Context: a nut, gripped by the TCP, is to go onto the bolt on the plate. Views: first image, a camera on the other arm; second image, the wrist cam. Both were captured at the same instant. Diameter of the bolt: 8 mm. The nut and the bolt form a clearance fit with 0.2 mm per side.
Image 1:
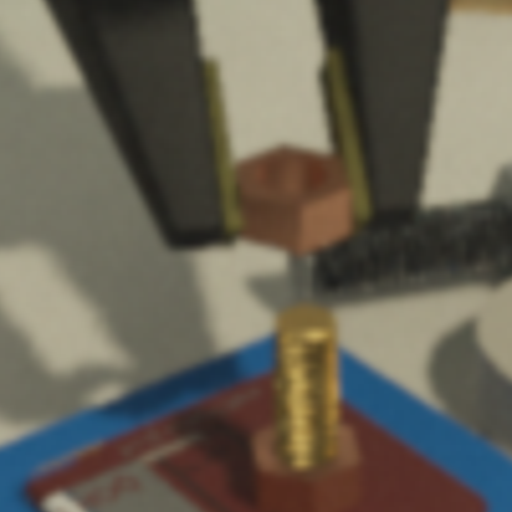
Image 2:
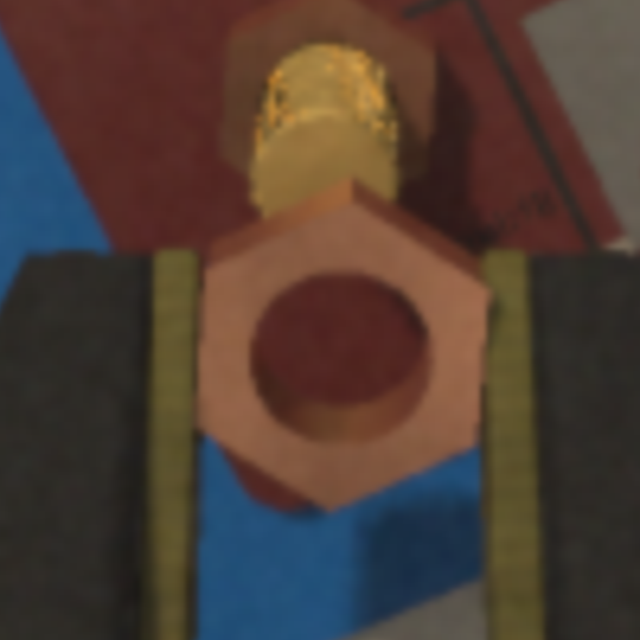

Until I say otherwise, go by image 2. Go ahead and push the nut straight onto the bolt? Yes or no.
No. Swing the nut's back end 4° further from the camera, pivoting on its leading end. Move the nut 0.9 mm to the left and 4.3 mm nearer to the camera. Then guide it straight on.
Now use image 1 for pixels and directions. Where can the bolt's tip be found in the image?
(306, 320)
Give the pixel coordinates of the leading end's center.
(291, 223)
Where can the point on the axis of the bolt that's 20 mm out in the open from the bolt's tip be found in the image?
(306, 172)
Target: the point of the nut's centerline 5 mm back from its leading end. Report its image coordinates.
(292, 187)
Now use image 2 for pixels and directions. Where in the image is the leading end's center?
(341, 324)
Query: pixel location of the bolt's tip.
(325, 182)
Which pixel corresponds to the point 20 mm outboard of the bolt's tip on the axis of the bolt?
(321, 294)
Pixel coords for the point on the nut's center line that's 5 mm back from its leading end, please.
(341, 349)
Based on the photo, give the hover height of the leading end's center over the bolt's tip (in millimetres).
11.2 mm
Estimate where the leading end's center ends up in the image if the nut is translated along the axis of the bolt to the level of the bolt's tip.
(341, 259)
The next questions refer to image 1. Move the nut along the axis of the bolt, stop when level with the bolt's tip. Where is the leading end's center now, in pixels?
(291, 303)
